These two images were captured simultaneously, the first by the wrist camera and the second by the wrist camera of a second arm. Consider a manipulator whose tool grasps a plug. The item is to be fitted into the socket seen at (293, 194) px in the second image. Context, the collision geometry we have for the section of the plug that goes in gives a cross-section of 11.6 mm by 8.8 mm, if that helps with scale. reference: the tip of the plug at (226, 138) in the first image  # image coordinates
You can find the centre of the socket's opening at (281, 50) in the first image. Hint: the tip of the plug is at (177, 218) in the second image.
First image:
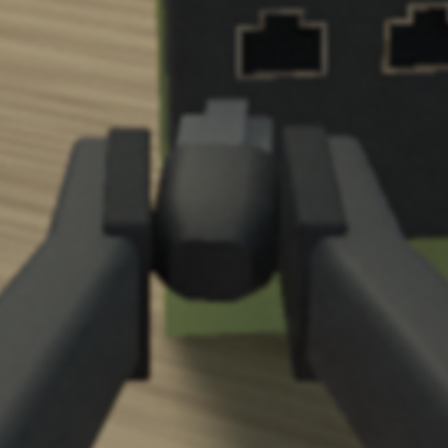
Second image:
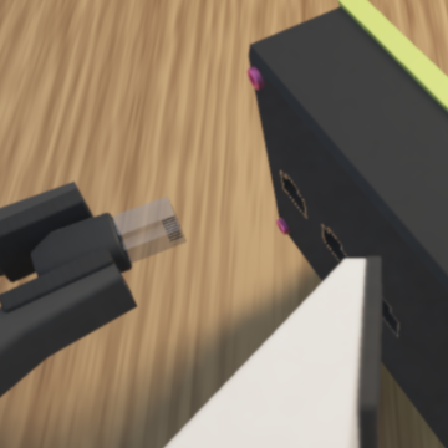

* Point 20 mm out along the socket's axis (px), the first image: (298, 104)
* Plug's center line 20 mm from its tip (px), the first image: (218, 207)
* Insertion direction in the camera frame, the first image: [-0.04, -0.43, 0.90]
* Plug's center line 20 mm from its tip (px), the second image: (101, 247)
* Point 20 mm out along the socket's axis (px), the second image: (227, 228)
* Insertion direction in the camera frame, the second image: [0.81, -0.46, 0.36]
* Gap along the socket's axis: 29.6 mm
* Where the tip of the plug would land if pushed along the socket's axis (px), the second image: (274, 170)
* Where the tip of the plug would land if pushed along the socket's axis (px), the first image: (209, 56)

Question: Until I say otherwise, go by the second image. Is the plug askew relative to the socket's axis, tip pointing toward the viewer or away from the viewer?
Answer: Toward

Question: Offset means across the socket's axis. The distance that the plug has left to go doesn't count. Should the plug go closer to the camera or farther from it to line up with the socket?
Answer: Closer

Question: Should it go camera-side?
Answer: Yes.

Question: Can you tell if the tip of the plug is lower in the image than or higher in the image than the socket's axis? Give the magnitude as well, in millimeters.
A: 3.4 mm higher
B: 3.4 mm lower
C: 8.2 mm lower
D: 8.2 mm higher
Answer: D

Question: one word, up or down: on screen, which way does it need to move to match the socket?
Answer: down

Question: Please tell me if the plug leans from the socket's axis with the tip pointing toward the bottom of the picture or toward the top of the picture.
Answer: Down

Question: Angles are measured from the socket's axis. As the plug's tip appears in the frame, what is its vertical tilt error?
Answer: Tip tilted down

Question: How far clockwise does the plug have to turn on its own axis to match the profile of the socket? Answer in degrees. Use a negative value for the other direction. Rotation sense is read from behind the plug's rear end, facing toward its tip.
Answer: -2
